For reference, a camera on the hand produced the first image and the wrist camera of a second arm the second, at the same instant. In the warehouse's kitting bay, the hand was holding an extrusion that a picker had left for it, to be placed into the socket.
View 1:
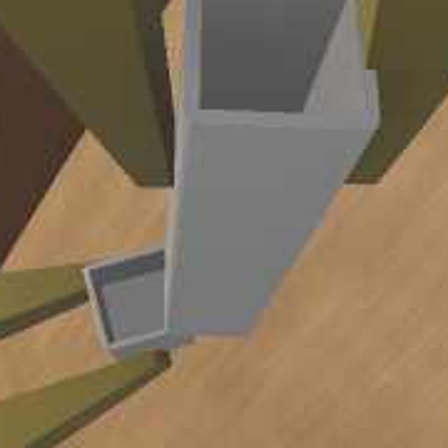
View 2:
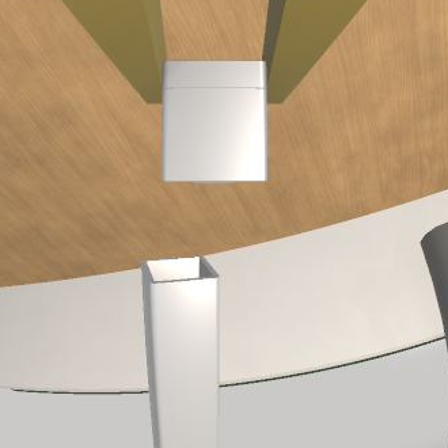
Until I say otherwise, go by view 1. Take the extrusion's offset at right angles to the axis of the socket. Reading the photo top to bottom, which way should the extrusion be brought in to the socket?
Toward the top
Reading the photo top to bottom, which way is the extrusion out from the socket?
Toward the bottom
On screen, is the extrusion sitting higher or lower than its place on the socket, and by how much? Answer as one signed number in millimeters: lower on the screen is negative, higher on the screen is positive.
-5.0 mm
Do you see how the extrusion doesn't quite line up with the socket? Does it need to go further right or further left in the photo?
It needs to go further left.
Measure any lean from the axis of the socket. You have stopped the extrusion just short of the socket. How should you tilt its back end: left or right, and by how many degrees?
Left, 6°
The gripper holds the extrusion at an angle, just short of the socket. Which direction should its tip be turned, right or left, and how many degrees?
Right, 6 degrees
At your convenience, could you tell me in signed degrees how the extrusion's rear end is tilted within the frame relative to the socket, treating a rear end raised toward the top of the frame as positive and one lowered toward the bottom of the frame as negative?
+2°
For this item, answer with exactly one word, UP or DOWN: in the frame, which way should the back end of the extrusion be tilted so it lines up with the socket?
DOWN
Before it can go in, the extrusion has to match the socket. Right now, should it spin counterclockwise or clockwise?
counterclockwise
